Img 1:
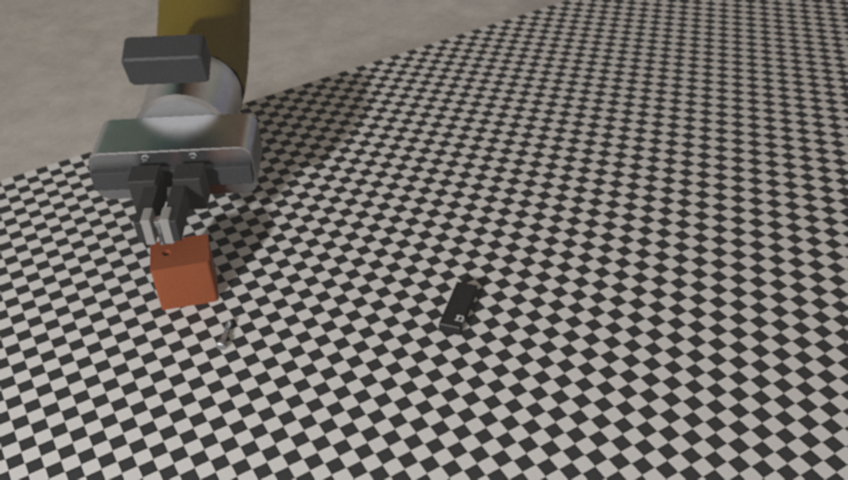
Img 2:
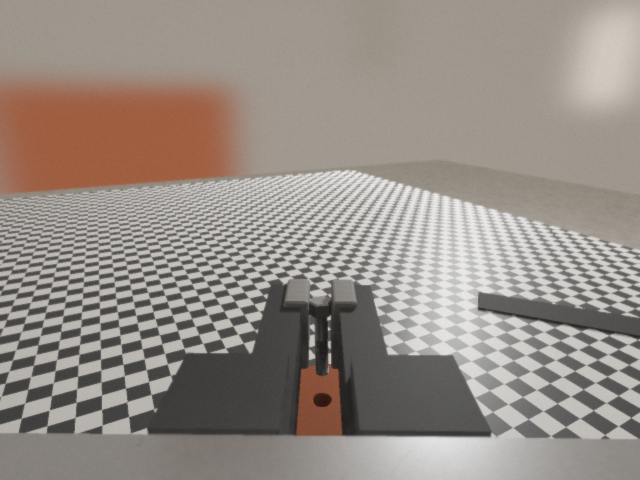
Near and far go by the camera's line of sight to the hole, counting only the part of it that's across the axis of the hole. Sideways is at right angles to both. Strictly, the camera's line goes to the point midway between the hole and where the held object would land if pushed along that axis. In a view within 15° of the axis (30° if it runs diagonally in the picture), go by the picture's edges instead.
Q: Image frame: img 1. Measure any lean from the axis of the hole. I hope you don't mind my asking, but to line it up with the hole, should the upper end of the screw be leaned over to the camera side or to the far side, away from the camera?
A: Far side

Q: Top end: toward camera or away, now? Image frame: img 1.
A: toward
